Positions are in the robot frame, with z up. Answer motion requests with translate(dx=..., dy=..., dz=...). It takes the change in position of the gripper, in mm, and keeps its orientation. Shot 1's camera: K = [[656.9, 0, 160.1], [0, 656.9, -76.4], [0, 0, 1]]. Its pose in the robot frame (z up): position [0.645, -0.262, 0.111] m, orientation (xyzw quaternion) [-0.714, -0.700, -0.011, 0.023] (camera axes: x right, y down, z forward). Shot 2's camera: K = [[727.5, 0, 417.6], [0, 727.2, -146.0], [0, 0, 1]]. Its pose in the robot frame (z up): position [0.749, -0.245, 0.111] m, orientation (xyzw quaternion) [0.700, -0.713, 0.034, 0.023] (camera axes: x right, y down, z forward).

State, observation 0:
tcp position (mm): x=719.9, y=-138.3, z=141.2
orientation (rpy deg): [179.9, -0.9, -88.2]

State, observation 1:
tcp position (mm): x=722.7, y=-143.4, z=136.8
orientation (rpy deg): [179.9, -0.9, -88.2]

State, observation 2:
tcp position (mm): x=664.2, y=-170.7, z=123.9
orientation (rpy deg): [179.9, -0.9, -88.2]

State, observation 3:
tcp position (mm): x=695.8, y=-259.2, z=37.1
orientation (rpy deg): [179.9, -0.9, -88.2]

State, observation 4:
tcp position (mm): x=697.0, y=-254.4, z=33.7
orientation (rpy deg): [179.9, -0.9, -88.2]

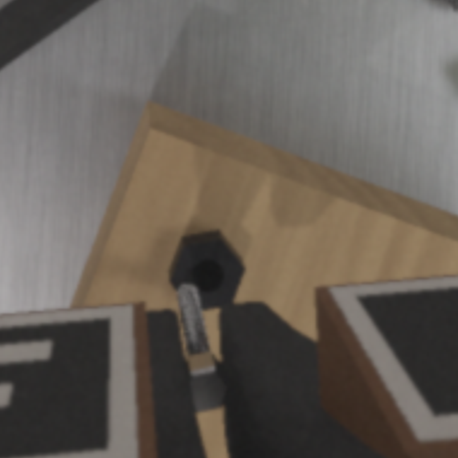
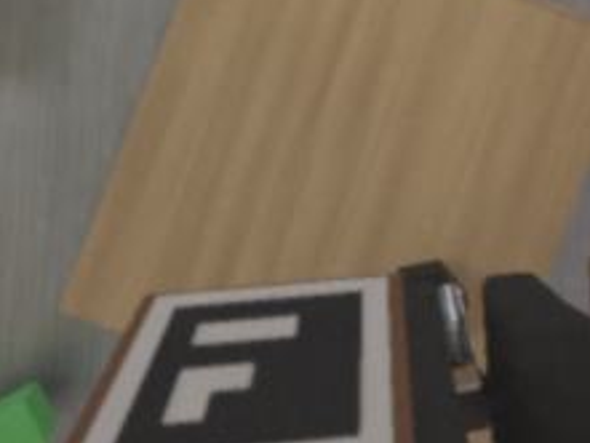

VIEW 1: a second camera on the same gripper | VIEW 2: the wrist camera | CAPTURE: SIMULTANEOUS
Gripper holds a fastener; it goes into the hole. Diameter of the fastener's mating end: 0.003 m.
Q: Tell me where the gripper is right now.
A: x=697.0, y=-254.4, z=33.7
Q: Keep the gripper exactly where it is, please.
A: translate(dx=0.0, dy=0.0, dz=0.0)
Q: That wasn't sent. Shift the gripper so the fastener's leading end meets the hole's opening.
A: translate(dx=-2.3, dy=2.9, dz=-0.2)
